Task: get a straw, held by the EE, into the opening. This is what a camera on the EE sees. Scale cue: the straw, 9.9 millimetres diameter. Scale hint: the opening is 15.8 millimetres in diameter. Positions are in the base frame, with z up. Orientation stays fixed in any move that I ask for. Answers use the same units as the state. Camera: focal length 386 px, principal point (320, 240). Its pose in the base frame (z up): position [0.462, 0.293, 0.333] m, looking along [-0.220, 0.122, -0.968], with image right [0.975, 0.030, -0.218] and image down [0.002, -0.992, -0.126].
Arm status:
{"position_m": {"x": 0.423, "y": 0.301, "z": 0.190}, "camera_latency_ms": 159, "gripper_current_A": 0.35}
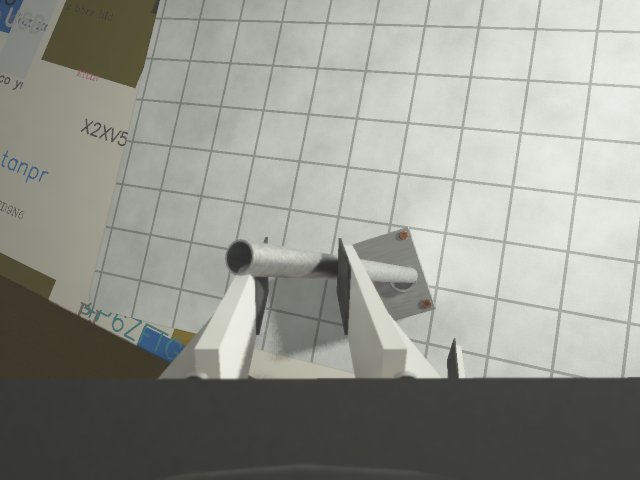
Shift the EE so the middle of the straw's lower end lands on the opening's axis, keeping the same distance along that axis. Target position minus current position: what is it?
{"x": -0.005, "y": -0.001, "z": 0.000}
